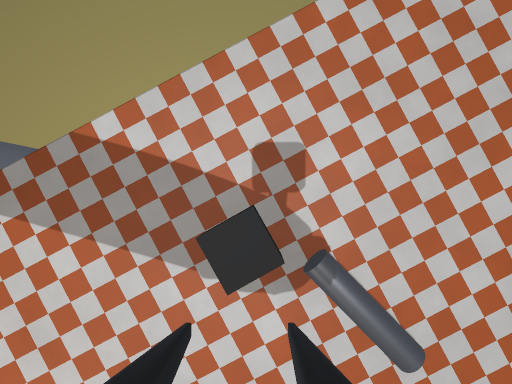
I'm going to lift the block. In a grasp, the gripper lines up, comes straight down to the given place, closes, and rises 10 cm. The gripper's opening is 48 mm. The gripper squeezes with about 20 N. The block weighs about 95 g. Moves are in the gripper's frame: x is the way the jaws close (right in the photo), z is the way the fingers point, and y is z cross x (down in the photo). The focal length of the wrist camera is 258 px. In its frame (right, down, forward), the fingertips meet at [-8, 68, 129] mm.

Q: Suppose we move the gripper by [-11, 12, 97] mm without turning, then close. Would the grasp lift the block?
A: No.

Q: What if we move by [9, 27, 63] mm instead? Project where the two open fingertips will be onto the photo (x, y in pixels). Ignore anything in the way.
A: [226, 320] and [291, 320]

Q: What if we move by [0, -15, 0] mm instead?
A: [191, 300] and [287, 299]

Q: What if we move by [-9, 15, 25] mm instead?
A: [188, 332] and [268, 332]

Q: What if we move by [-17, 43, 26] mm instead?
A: [174, 379] and [254, 379]
